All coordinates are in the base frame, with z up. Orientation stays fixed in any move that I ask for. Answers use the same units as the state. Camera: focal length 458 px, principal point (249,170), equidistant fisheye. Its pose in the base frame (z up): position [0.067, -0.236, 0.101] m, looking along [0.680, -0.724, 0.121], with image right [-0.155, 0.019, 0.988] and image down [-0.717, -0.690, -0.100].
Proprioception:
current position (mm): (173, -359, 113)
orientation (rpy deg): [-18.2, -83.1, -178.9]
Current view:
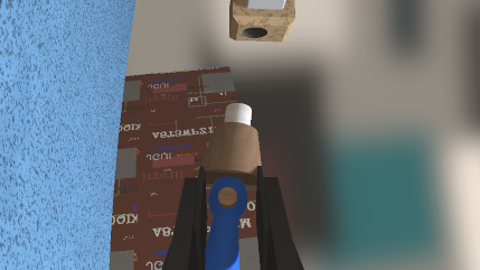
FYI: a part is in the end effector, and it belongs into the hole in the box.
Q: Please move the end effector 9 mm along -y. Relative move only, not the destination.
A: (0, -9, 0)
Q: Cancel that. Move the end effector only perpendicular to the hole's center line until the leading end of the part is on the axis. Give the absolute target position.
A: (171, -357, 119)
